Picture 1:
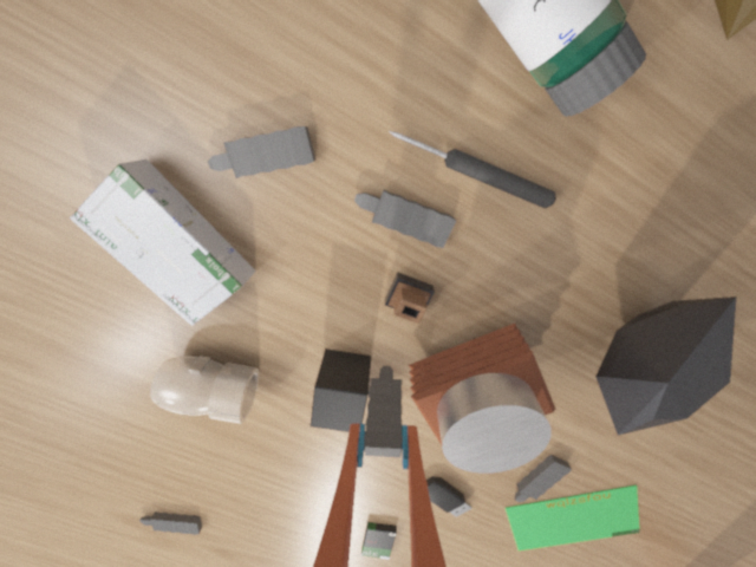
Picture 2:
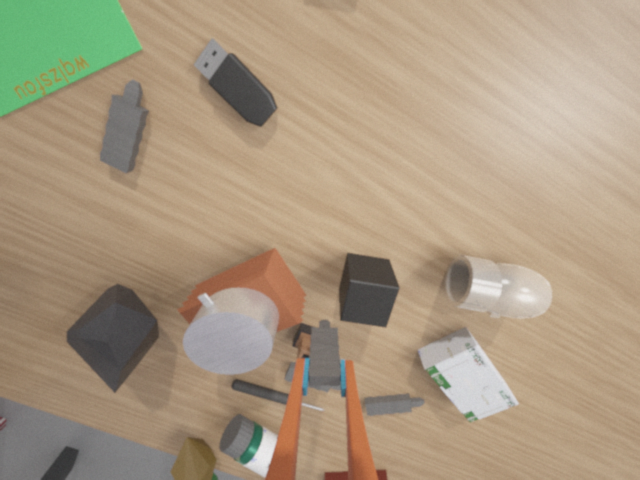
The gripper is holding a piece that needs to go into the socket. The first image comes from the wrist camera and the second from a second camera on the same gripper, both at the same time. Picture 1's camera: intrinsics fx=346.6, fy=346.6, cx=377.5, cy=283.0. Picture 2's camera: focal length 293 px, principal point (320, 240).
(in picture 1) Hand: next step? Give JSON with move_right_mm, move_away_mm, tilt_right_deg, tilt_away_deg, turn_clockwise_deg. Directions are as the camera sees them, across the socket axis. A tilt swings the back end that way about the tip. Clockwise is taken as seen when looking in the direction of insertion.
{"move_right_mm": 11.9, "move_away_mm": -30.0, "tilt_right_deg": 1, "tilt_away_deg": -6, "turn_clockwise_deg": 21}
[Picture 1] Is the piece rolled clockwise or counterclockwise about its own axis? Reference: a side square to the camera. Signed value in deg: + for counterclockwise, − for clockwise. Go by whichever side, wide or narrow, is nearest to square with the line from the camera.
1
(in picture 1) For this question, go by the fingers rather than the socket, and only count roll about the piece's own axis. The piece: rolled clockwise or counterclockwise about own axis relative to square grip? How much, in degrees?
0 degrees
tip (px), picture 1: (386, 366)
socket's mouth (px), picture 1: (410, 312)
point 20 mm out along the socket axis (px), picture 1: (413, 337)
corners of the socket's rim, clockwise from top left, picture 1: (405, 306), (419, 311), (415, 317), (401, 312)
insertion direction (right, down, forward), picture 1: [0.04, -0.43, 0.90]
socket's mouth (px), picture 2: (307, 357)
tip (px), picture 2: (324, 320)
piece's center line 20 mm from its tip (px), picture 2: (324, 343)
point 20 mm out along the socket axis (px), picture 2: (305, 385)
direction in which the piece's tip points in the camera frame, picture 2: [0.02, -0.34, 0.94]
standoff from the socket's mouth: 0.5 mm
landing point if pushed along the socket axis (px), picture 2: (324, 320)
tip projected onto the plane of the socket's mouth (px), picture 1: (386, 366)
